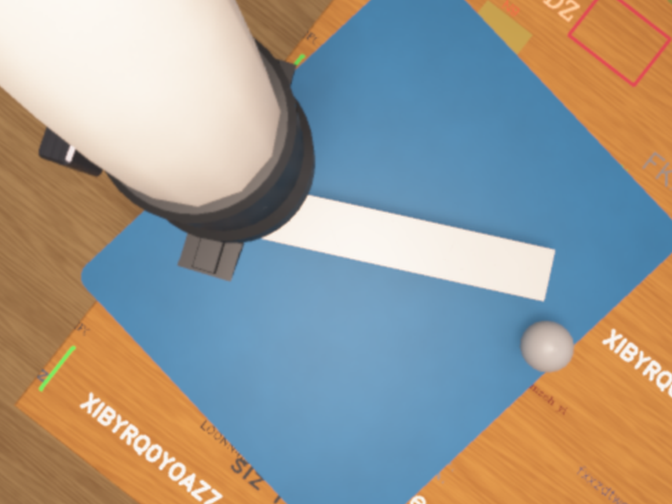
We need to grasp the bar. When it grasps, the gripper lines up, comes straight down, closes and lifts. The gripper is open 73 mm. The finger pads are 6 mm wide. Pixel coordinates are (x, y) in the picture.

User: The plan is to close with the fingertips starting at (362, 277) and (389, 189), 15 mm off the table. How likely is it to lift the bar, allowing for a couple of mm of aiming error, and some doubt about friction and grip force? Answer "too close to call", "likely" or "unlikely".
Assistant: likely
